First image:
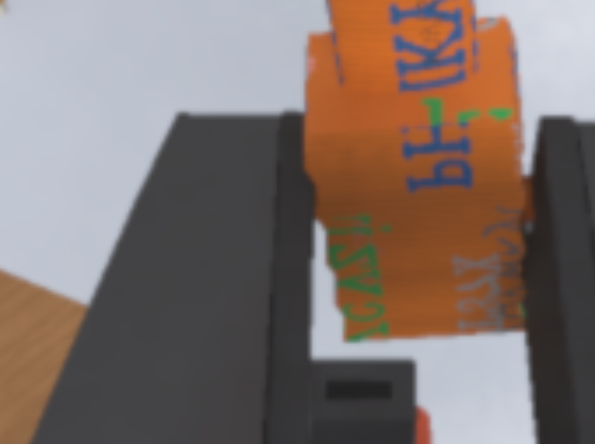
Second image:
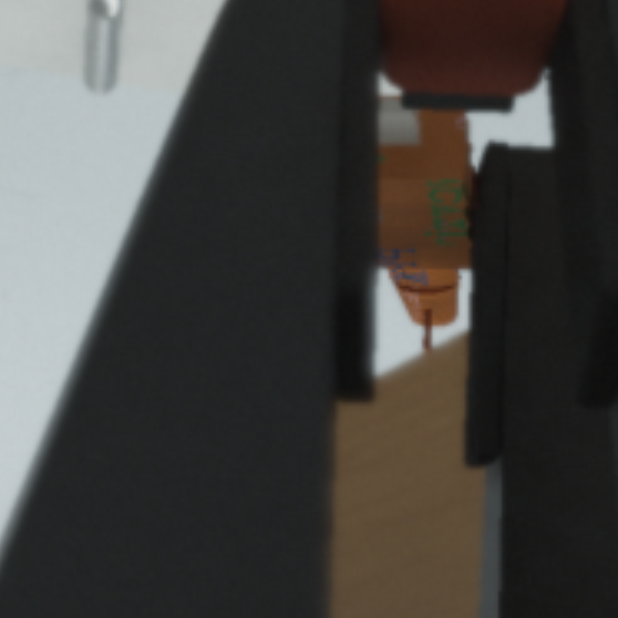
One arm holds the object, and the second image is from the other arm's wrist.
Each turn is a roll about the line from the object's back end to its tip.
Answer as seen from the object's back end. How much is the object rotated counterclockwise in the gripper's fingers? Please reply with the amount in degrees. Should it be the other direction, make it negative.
1
